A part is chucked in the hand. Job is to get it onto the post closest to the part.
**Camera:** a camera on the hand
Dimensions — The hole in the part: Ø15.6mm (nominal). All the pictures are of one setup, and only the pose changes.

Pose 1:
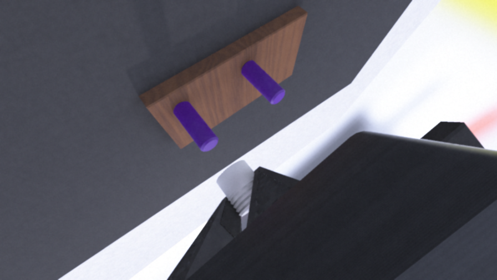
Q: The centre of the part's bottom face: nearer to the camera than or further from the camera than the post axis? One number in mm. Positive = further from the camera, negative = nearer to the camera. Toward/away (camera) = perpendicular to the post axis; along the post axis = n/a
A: 0.0

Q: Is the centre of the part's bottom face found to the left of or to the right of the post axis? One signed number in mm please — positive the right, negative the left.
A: 0.0
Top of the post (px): [210, 145]
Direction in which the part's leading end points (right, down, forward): [-0.62, -0.71, 0.33]

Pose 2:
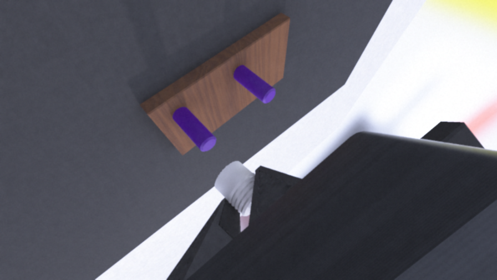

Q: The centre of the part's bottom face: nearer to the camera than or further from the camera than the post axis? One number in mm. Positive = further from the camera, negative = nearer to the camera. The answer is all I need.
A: -4.0

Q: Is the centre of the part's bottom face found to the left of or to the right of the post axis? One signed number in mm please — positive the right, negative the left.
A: -4.7
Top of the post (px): [209, 145]
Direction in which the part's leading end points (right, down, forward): [-0.72, -0.54, 0.43]

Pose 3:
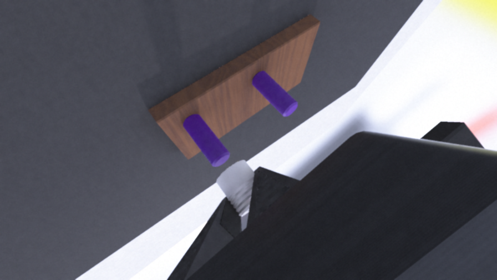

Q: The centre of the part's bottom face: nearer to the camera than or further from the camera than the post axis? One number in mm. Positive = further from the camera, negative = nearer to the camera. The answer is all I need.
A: 0.0

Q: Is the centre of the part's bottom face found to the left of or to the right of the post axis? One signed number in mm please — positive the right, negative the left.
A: 0.2
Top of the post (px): [222, 160]
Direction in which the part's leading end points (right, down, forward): [-0.62, -0.72, 0.32]

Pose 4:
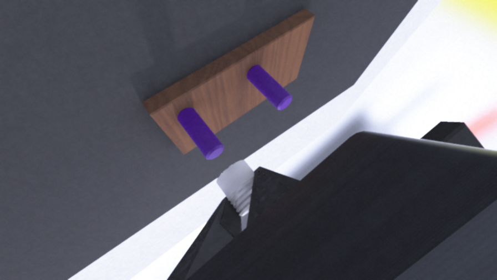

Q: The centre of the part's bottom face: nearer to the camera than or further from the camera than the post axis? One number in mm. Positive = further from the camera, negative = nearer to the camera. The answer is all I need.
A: 2.4

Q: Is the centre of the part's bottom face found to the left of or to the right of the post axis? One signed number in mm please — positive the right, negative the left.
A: 0.4
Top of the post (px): [216, 153]
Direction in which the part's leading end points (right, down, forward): [-0.62, -0.71, 0.33]
